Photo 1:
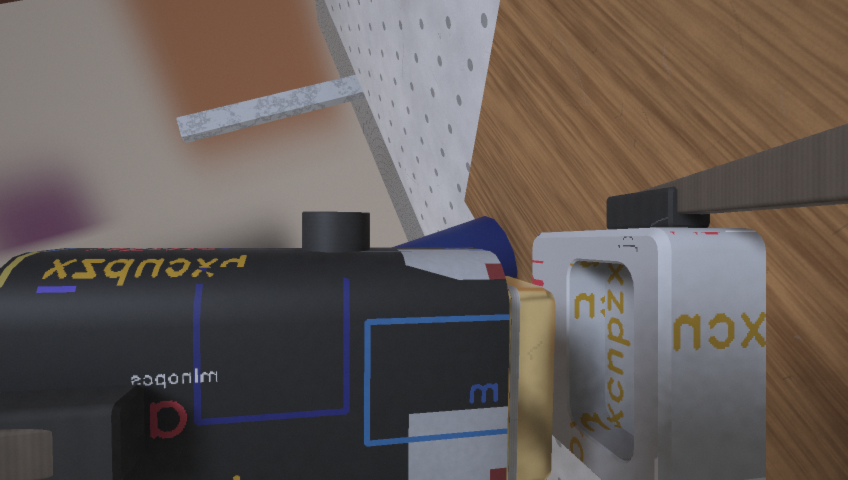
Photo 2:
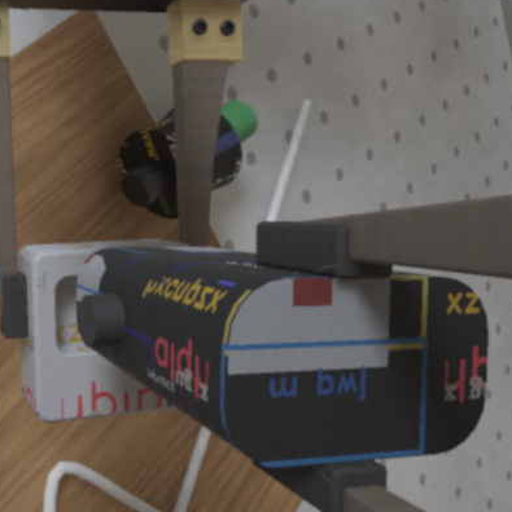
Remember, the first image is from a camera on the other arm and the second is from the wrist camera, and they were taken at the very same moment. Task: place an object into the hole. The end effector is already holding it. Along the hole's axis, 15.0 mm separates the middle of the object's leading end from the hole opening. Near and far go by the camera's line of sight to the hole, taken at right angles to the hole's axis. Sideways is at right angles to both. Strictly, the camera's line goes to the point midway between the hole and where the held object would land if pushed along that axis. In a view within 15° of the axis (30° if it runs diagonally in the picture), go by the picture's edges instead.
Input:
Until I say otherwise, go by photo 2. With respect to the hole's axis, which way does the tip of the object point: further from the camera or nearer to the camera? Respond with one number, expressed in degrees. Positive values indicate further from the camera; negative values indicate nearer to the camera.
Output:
0
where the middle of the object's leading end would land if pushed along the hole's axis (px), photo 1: [621, 365]
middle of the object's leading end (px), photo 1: [529, 370]
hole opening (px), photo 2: [115, 312]
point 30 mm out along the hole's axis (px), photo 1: [419, 360]
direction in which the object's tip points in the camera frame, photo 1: [0.98, 0.00, 0.20]
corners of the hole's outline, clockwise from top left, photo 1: [567, 259], [632, 265], [632, 470], [567, 419]
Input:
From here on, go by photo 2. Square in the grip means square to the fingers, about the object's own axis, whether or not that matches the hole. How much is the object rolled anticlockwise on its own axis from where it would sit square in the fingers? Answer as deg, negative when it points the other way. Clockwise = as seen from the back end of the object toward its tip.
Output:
0
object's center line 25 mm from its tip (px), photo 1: [356, 381]
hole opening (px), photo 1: [595, 352]
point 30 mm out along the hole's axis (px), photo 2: [175, 342]
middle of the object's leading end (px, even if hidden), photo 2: [142, 294]
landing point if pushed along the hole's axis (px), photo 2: [116, 284]
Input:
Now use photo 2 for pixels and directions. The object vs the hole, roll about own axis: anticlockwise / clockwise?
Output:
clockwise
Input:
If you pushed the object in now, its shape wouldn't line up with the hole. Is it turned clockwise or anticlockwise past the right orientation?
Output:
It's turned clockwise past it.
